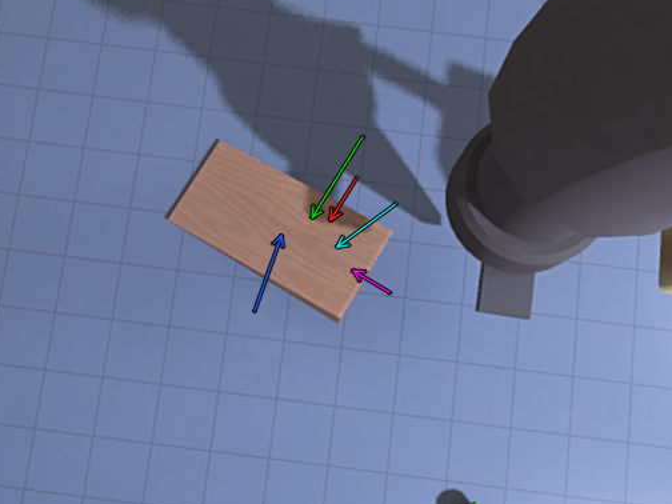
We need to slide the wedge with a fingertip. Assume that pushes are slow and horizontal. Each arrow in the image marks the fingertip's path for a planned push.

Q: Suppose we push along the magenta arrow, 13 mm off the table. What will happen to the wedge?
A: It slides along with almost no turn.
